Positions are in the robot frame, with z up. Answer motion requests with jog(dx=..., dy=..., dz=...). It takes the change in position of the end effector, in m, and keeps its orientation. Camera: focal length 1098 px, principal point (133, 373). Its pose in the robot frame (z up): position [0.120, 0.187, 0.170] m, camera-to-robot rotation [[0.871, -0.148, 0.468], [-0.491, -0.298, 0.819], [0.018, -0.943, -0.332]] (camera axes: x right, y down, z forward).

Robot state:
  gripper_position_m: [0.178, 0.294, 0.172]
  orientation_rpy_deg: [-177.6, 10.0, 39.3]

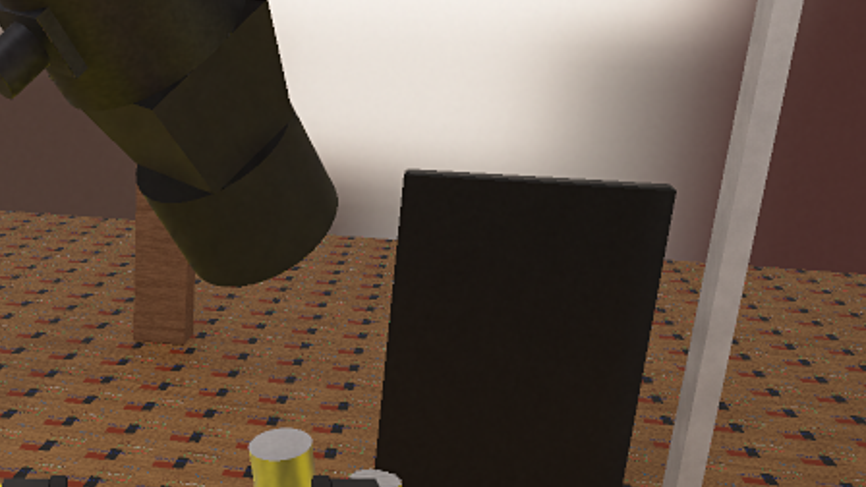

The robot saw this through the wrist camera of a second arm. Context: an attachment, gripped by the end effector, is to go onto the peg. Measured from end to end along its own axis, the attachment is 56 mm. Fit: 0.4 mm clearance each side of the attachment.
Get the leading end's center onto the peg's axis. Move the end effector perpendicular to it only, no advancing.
jog(dx=-0.002, dy=0.000, dz=0.000)
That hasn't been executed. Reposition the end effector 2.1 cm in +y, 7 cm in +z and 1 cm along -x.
jog(dx=-0.010, dy=0.021, dz=0.070)
